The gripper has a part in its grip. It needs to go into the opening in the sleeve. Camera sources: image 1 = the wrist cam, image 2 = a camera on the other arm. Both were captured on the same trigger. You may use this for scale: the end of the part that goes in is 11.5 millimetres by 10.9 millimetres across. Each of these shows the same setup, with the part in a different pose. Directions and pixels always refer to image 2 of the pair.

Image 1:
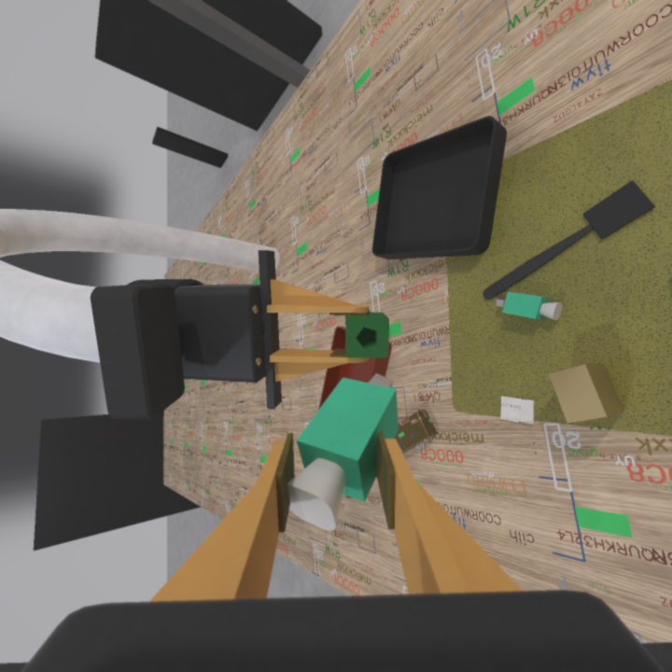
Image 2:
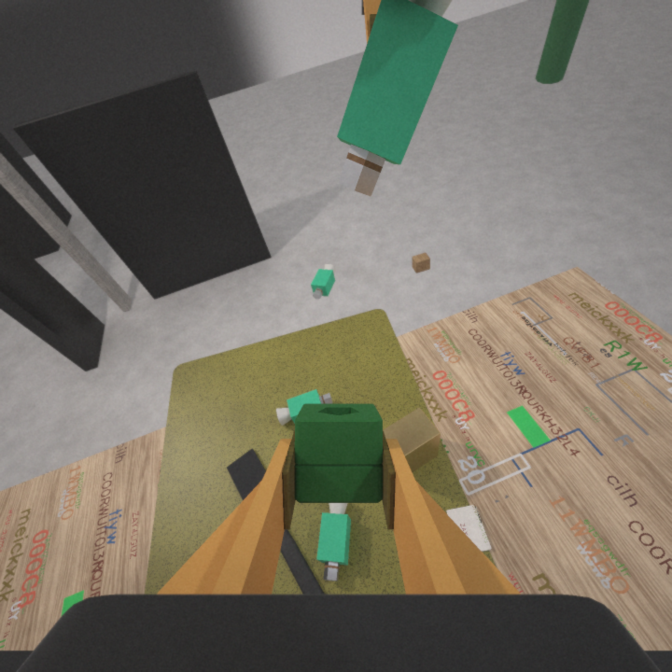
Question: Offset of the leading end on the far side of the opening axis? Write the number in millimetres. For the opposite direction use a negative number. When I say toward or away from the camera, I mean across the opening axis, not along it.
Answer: +1

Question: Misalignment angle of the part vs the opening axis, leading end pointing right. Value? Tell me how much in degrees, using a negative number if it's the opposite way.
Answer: -21

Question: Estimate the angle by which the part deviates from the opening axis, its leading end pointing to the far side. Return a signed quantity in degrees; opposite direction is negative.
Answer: +28

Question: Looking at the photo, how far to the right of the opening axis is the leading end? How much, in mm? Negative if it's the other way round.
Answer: +5
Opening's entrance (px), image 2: [338, 410]
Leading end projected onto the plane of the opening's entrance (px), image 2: [354, 410]

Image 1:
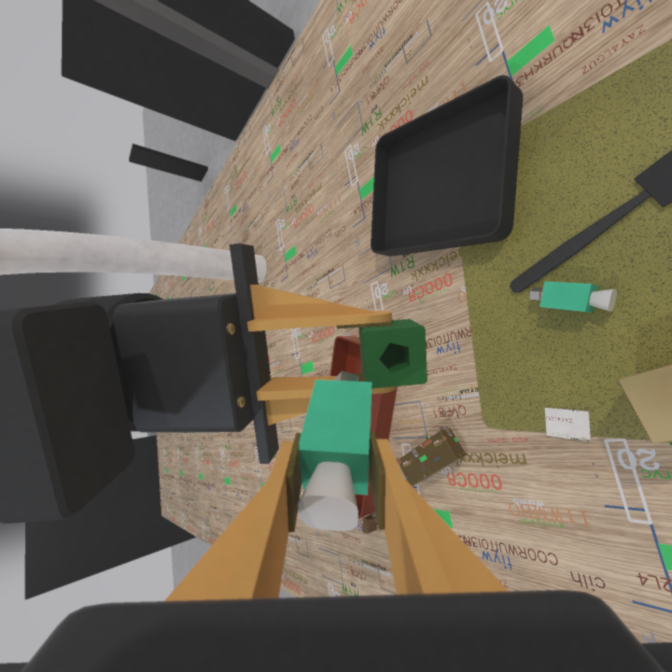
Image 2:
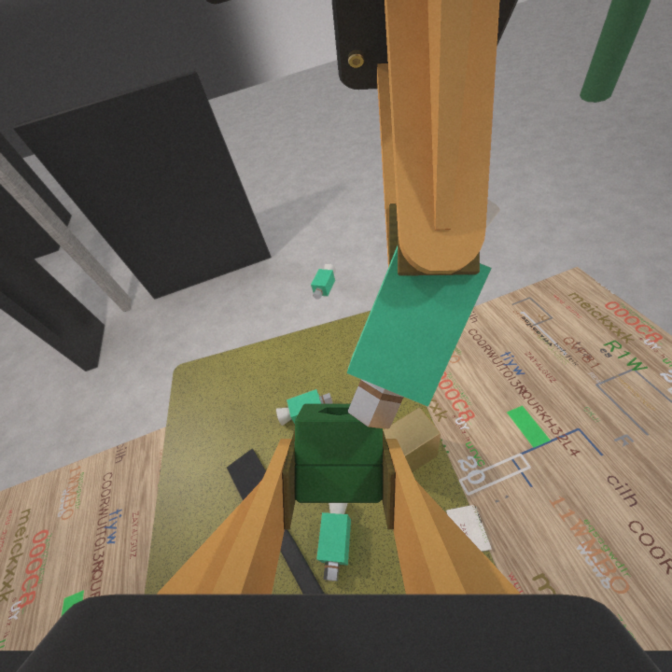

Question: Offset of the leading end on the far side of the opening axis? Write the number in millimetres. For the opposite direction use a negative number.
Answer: -21

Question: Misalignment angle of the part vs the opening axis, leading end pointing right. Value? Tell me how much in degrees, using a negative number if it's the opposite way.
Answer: -22

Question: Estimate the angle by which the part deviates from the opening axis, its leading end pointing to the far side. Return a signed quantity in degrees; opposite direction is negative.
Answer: +9

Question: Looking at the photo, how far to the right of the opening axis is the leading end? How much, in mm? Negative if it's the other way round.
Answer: +8
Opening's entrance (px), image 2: [338, 410]
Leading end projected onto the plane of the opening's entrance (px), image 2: [368, 427]

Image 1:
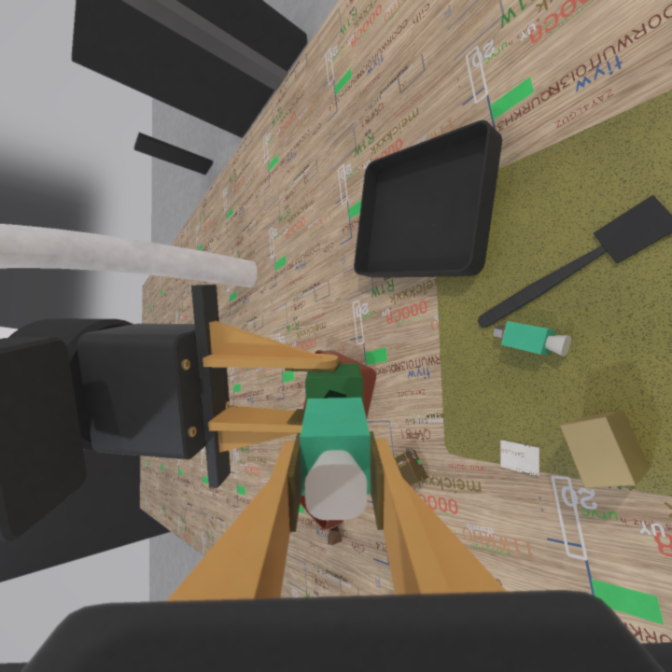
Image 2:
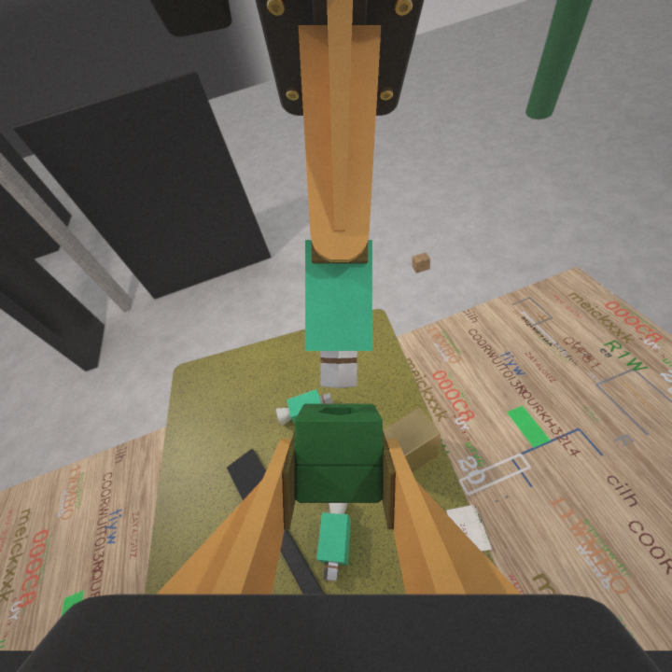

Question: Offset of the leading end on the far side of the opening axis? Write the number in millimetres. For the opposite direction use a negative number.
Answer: 0

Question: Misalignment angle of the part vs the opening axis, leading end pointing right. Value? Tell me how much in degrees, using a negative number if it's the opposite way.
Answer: 0

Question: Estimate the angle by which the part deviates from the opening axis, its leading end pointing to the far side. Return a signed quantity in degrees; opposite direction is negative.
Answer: 0

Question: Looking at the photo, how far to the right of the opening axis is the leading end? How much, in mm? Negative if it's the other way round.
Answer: 0
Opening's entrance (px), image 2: [338, 410]
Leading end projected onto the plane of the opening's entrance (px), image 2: [338, 410]

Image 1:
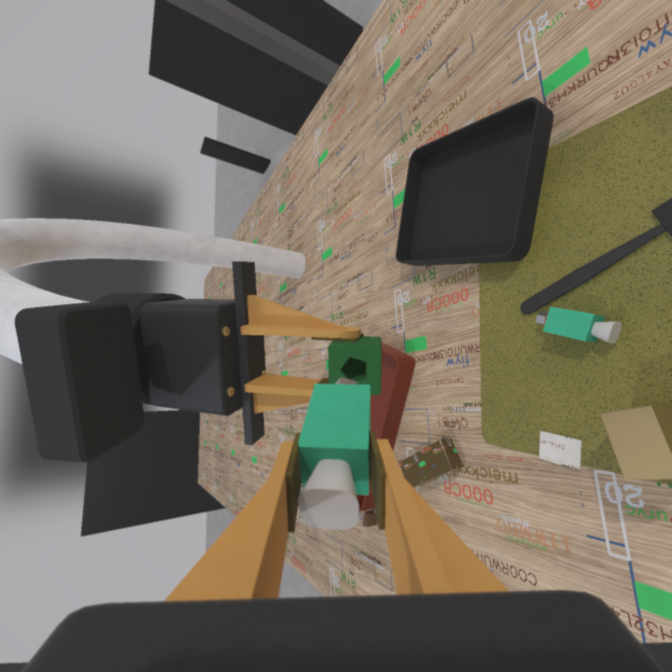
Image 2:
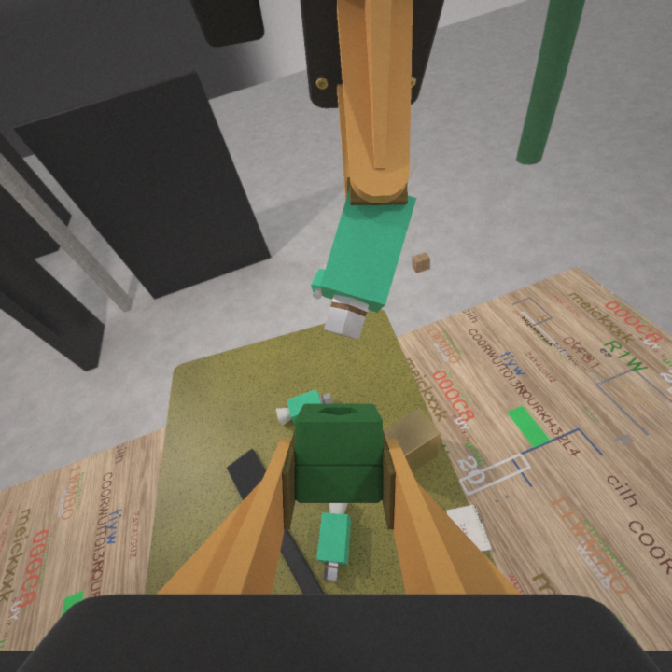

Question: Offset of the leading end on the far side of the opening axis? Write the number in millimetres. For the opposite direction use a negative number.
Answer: -2

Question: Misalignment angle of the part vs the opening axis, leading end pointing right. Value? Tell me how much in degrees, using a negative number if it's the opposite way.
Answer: -16

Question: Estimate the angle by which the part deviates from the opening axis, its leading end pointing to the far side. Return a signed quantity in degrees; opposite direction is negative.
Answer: -1

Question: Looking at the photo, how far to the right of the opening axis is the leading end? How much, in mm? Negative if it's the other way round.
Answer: +1
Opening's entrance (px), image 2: [338, 410]
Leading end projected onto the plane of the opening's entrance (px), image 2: [341, 411]

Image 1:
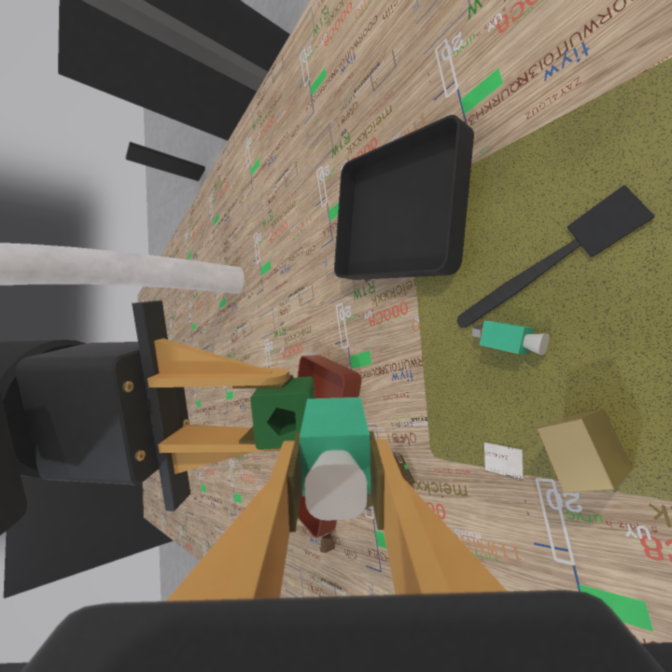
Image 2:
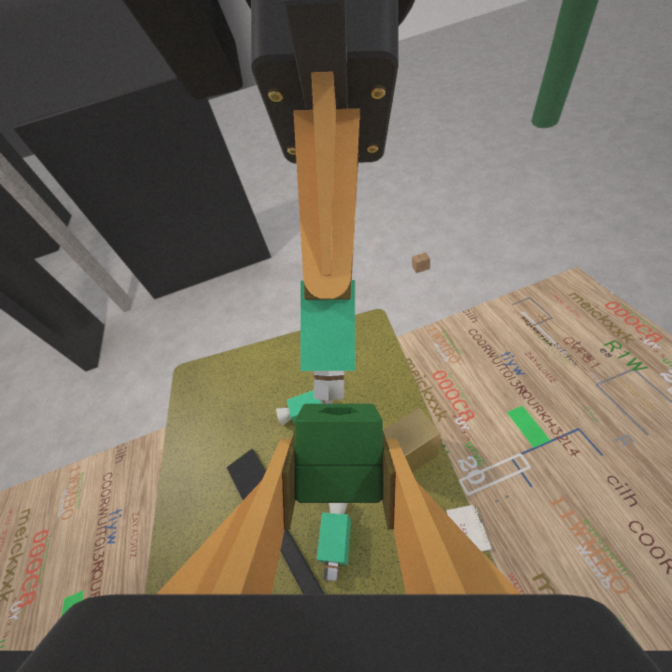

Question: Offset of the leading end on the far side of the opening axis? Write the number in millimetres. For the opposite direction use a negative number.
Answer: +23

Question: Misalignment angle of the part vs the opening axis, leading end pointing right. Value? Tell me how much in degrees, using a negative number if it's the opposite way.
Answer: 0

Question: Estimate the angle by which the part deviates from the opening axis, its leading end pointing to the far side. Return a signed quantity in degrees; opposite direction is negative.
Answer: 0

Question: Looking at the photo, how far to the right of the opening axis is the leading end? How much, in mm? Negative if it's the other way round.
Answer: -3
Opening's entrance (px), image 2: [338, 410]
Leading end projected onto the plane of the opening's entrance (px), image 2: [329, 398]

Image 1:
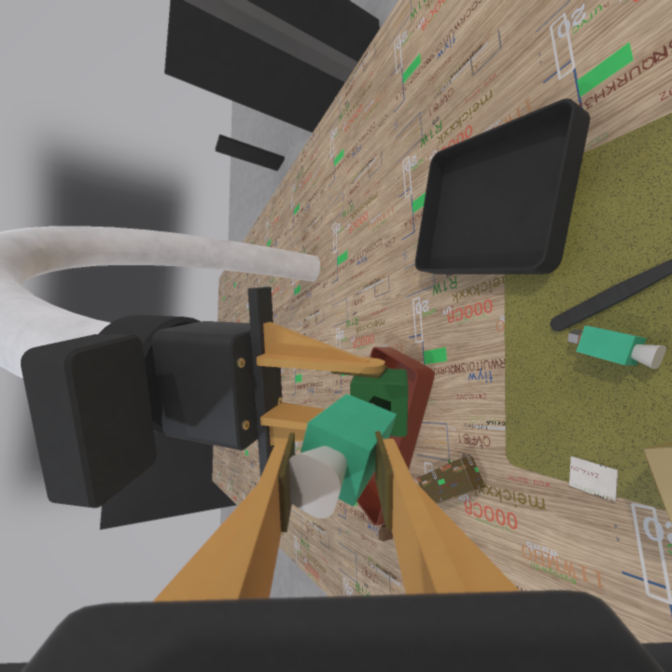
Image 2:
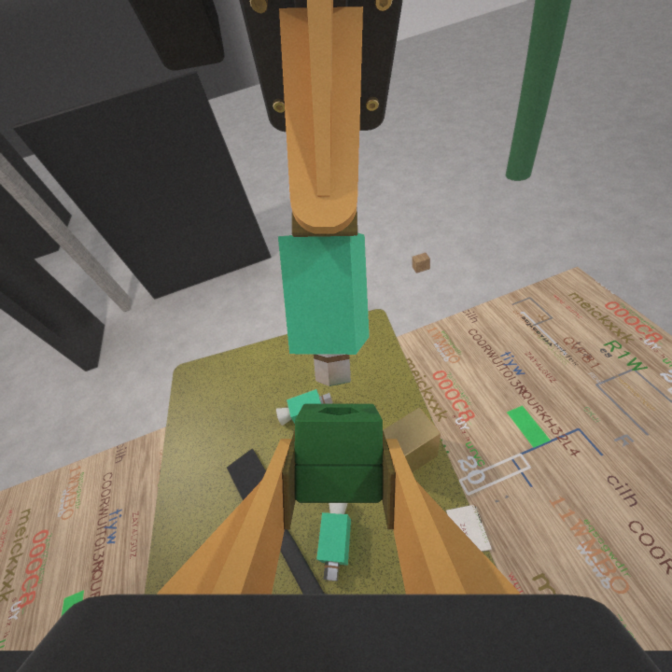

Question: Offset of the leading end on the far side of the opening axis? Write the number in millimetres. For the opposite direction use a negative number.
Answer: -2

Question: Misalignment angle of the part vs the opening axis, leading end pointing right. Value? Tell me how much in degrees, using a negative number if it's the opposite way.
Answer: +4

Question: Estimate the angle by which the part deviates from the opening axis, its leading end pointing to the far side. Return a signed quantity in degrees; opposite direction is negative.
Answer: +13

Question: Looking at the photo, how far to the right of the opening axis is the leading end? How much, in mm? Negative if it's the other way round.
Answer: -1
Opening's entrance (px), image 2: [338, 410]
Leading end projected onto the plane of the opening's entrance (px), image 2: [334, 411]
